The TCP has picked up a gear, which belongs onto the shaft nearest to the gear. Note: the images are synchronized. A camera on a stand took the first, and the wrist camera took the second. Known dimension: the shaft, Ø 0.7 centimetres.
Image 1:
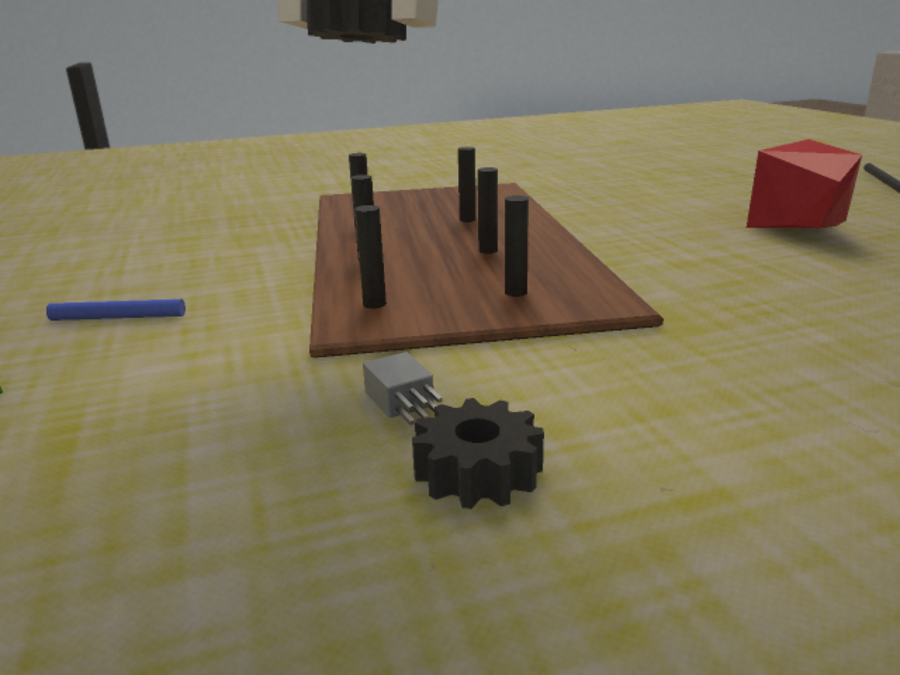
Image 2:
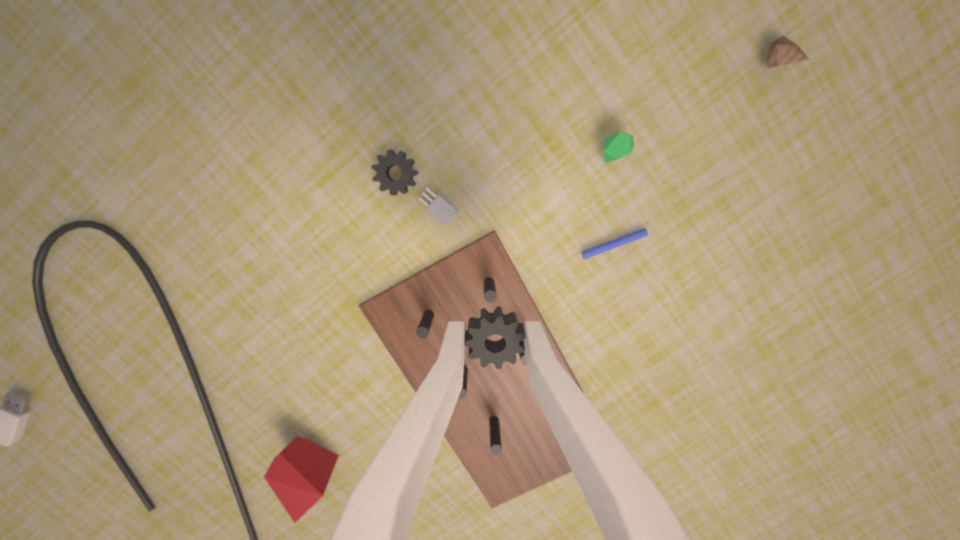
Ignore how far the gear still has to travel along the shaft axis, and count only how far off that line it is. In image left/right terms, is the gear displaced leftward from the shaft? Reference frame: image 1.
No

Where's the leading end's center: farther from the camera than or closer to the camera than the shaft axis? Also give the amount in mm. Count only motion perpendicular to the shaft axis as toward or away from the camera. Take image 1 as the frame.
2.1 mm farther

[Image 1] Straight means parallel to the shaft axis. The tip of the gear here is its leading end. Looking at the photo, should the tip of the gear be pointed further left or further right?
It should be pointed further right.

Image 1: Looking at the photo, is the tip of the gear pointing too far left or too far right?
It's pointing too far left.

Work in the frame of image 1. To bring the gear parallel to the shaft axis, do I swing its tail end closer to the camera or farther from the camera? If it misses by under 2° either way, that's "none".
Closer

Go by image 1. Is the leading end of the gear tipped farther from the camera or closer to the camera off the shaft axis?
Closer

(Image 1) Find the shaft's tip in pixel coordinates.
(367, 208)

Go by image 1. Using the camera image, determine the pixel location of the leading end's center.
(357, 36)

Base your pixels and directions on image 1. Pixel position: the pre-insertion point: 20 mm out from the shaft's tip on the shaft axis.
(361, 135)

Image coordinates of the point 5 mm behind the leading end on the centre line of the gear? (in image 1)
(357, 16)

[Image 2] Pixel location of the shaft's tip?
(490, 296)

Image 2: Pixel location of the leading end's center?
(494, 332)

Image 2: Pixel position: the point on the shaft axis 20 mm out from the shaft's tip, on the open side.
(491, 308)

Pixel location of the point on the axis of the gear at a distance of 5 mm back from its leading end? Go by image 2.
(494, 338)

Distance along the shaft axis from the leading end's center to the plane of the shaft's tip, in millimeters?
44.8 mm

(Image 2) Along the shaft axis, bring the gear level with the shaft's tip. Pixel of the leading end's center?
(490, 300)

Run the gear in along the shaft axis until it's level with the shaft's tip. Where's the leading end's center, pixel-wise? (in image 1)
(370, 206)

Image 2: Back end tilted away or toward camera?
away

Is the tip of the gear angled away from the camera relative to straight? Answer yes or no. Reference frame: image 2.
no
